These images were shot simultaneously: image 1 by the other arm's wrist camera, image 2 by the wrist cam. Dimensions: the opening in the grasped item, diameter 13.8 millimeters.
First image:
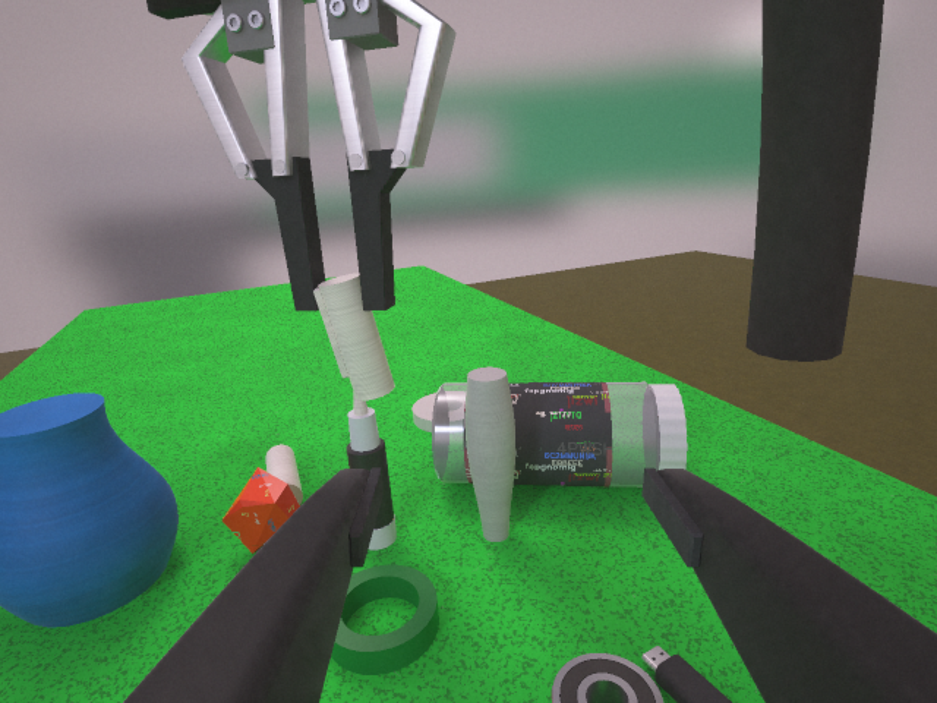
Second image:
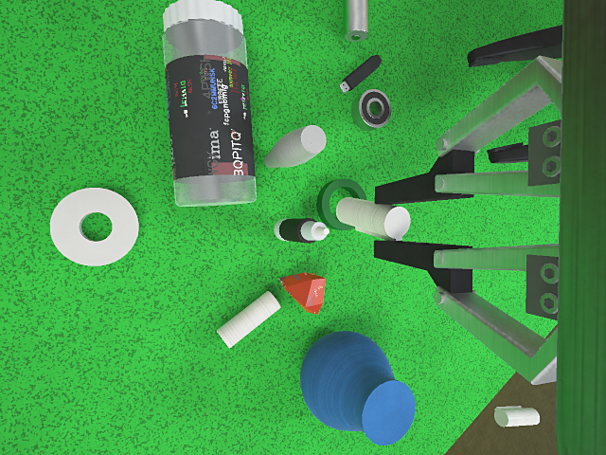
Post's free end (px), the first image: x=358, y=391
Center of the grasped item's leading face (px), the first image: x=375, y=391
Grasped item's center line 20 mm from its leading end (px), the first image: x=361, y=346
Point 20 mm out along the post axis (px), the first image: x=352, y=346
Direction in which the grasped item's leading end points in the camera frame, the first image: [0.24, 0.92, 0.32]
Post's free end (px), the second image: x=326, y=231
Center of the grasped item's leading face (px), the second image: x=347, y=210
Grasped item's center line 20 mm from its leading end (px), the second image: x=366, y=214
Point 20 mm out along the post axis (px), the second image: x=342, y=232
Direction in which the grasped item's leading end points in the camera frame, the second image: [-0.41, -0.17, 0.89]
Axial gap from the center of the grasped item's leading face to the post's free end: 4.9 mm
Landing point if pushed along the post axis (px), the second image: x=343, y=210
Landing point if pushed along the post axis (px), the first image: x=377, y=403

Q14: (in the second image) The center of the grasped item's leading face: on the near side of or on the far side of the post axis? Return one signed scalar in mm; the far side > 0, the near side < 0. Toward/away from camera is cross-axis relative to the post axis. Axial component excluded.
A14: +11.7

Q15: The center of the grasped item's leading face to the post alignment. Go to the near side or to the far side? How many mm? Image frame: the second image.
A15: 11.7 mm to the near side

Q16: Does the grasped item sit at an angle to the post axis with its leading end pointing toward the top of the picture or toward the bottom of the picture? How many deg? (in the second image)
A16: 9 deg up

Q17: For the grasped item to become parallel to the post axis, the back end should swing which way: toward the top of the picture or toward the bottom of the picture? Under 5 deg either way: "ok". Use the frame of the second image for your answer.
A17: Up

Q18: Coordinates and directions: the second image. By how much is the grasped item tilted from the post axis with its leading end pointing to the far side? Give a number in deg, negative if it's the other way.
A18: -3

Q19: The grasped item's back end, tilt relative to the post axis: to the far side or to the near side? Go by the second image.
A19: Far side
